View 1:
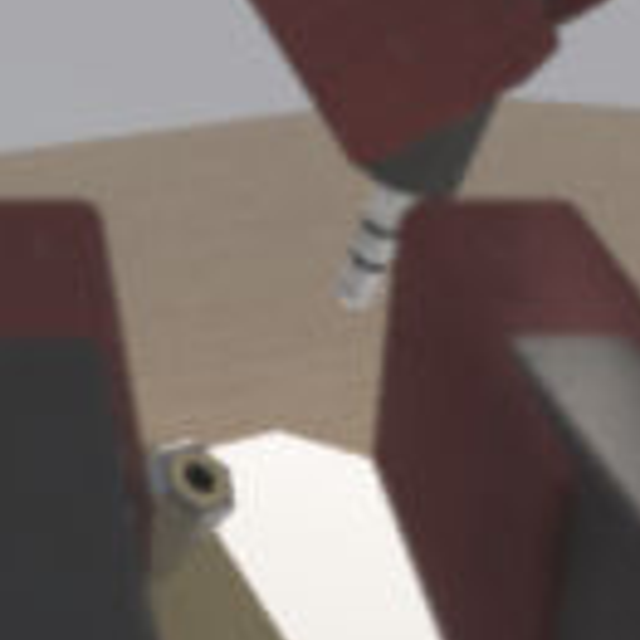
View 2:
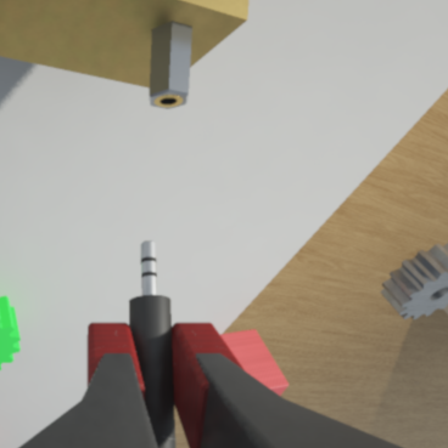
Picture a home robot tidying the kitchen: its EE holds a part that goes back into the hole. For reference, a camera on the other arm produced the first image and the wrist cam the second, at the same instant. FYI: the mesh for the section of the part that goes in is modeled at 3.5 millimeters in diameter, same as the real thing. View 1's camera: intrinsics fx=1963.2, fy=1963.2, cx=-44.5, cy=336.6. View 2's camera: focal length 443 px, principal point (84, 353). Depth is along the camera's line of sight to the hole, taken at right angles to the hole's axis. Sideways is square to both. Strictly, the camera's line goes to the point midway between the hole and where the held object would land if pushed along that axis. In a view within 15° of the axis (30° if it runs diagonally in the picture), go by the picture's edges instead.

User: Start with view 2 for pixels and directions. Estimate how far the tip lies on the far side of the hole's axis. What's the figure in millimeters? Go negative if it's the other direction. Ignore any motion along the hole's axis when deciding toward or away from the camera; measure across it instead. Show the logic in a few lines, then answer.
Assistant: View 2: tip at (148, 242), hole at (168, 101)
View 1: tip at (352, 298), hole at (199, 477)
Let g be the gap along the axis, d the offset away from view 2's camera, and s the offset to the right in view 2
s ≈ -3.1 mm
In view 2 it looks 28.2 mm out along the axis: 0.92 g + 0.38 d + 0.01 s = 28.2
In view 1 it looks -1.0 mm across the axis (right is positive): 0.99 d - 0.15 s = -1.0
Solving: g = 31.3 mm, d = -1.5 mm
Answer: -1.5
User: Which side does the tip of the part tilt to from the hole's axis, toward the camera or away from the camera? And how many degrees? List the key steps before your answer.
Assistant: If it were straight, the part would be seen about 83° from end-on
It's seen about 66° from end-on
Its tail end leans 83 - 66 = 17° toward the camera, so its tip points away from the camera
Answer: 17° away
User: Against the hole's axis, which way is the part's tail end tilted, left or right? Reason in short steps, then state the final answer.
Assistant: Tip at (148, 242)
30 mm back along its center line: (151, 371)
If it were straight, that would be at (142, 370)
The difference has a component of 9.3 px right
At about 4.42 px/mm, that's 9.3 / 4.42 = 2.1 mm
Its tail end leans asin(2.1 / 30) = 4° that way, so its tip points left
Answer: right
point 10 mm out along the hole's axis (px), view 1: (251, 422)
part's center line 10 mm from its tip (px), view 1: (391, 205)
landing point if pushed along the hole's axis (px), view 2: (154, 98)
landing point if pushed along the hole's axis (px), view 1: (175, 487)
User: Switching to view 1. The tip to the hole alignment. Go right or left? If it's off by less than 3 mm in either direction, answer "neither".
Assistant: neither
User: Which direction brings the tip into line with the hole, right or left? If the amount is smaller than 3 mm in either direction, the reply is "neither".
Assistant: neither
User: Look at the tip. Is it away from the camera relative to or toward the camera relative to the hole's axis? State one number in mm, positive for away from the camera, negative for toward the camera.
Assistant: -3.3
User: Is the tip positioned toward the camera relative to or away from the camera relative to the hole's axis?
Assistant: toward
